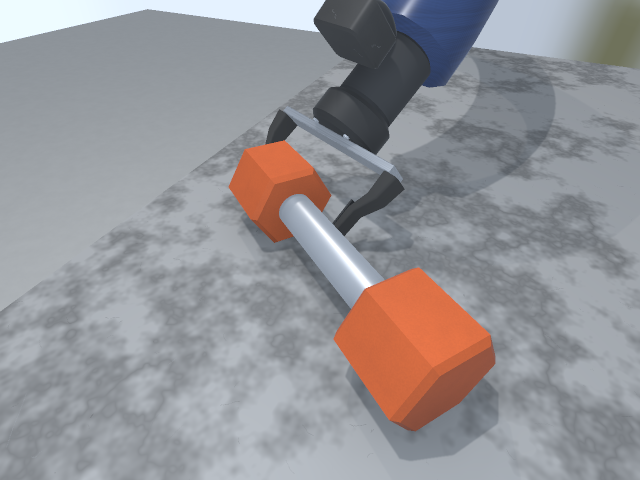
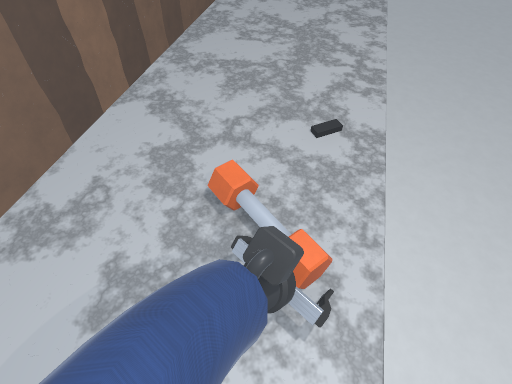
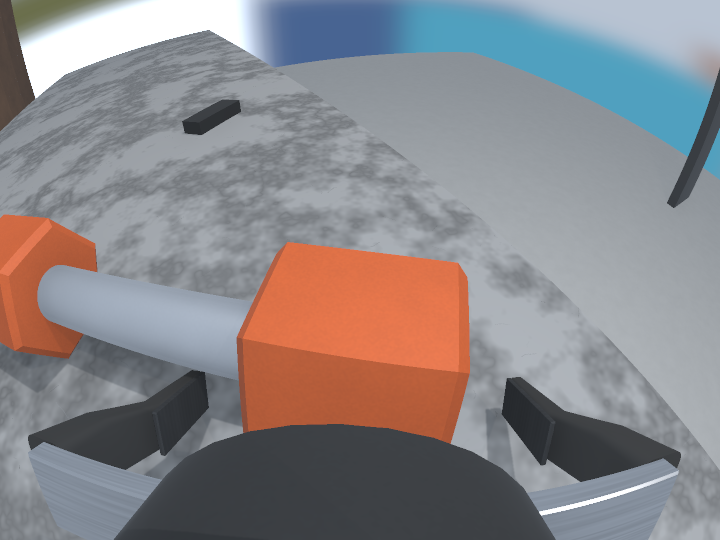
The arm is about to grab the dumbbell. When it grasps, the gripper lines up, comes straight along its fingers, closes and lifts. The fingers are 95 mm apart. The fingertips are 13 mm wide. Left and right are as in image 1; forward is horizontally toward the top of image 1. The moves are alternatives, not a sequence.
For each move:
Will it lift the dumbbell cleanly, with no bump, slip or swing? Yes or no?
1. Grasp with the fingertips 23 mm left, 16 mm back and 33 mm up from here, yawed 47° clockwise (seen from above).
No
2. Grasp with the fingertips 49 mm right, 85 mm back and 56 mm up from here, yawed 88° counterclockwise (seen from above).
No
